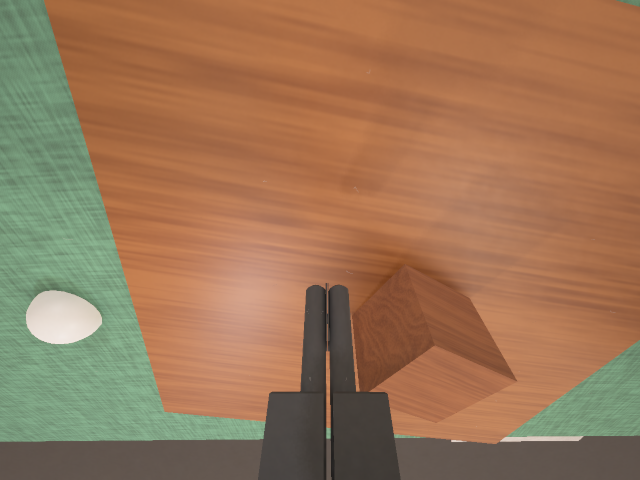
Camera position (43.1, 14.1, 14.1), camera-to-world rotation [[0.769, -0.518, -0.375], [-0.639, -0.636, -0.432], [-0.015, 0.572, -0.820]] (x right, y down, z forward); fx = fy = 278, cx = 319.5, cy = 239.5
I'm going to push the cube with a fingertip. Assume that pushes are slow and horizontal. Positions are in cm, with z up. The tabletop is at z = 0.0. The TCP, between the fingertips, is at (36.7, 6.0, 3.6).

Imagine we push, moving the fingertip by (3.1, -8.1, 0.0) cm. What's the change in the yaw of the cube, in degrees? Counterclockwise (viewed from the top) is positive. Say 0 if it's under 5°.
-44

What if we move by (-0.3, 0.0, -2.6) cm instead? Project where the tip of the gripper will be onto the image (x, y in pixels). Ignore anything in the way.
(322, 260)

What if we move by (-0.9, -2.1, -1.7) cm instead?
(337, 295)

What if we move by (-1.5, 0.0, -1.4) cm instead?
(306, 283)

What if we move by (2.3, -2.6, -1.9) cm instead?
(384, 272)

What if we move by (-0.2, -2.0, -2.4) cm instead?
(344, 280)

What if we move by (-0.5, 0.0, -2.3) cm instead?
(321, 264)

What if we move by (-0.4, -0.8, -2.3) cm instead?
(330, 272)

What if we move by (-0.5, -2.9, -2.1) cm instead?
(349, 294)
